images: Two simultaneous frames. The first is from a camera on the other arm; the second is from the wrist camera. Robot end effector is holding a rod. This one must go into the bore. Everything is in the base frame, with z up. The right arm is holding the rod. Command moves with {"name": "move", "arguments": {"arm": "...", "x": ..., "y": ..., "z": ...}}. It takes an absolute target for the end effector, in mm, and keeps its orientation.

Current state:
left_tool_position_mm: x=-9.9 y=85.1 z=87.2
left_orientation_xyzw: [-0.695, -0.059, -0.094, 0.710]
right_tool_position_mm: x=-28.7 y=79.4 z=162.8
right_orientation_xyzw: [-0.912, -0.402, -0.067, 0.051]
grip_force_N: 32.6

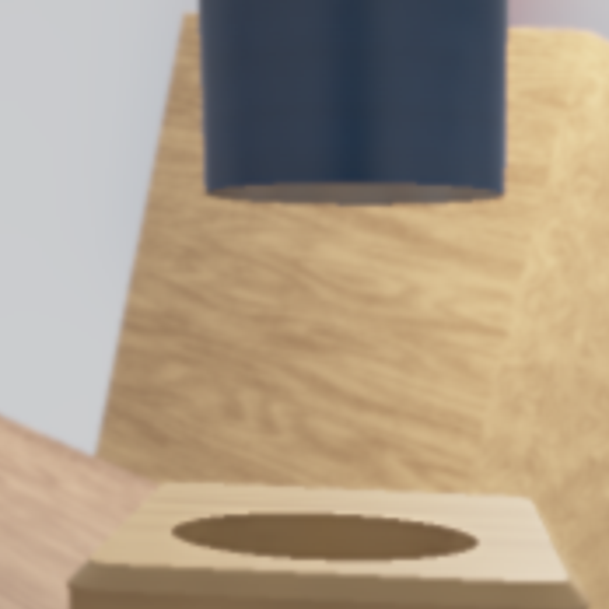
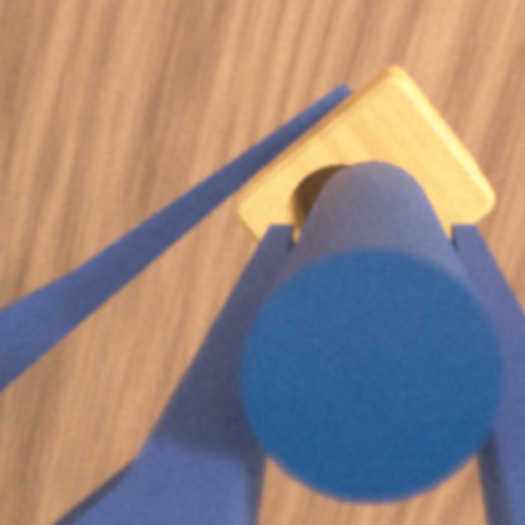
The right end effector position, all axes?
x=-28.7 y=79.4 z=162.8
